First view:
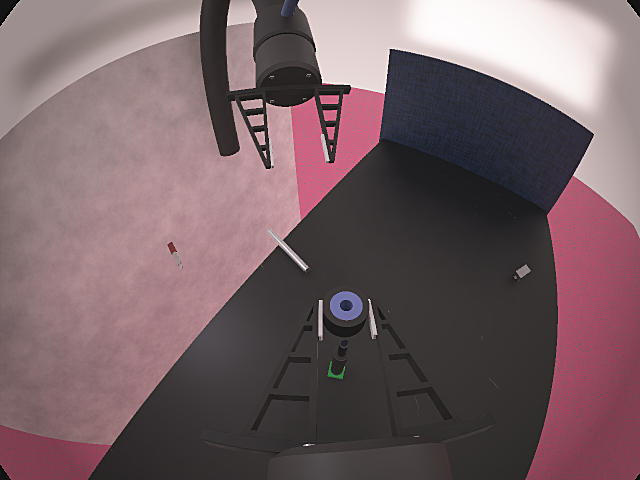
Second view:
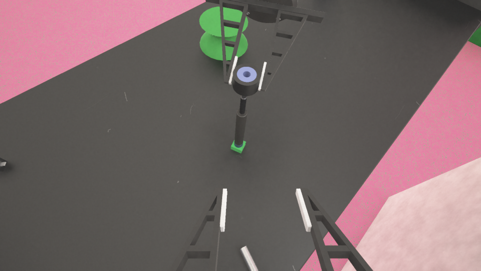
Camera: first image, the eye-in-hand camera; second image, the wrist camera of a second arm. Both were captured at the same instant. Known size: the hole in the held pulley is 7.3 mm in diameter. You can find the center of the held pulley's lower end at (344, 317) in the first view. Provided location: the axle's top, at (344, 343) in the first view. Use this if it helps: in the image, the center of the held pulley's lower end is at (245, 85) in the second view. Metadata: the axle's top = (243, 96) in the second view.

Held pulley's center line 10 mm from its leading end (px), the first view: (345, 310)
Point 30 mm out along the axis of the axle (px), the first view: (347, 330)
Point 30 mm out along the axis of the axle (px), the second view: (245, 77)
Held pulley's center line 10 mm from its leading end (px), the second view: (246, 79)
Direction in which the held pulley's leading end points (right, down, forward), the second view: [-0.04, 0.45, 0.89]
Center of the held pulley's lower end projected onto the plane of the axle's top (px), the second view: (243, 103)
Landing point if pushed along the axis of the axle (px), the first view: (341, 332)
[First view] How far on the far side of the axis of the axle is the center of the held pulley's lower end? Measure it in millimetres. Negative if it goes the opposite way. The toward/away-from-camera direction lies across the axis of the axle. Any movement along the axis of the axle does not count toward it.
8.0
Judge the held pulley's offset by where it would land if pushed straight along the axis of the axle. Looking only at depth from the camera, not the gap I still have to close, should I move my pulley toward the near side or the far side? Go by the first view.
Toward the near side.
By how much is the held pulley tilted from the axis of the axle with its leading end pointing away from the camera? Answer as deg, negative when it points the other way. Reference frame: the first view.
-3
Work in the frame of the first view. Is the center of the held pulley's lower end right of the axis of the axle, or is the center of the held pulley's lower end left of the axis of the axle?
Left
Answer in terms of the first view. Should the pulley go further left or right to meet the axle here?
right
